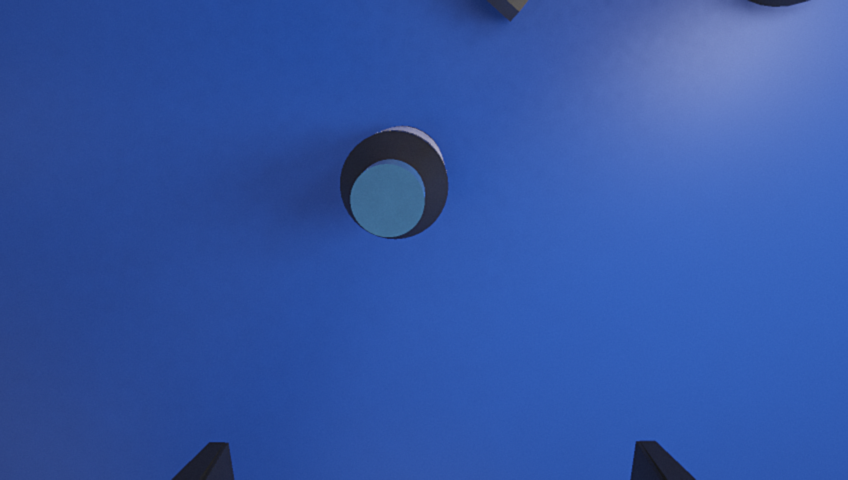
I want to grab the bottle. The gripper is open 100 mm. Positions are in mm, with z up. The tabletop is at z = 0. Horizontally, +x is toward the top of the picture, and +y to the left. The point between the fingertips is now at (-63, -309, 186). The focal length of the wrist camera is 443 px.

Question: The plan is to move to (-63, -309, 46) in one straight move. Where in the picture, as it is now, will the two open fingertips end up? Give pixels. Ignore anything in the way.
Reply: (339, 271) and (520, 269)

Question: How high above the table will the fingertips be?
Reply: 46 mm

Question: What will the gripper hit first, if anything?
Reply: Nothing

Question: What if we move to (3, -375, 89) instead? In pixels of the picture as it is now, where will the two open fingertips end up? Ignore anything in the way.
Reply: (470, 159) and (710, 157)

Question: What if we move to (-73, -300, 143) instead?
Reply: (264, 393) and (550, 392)
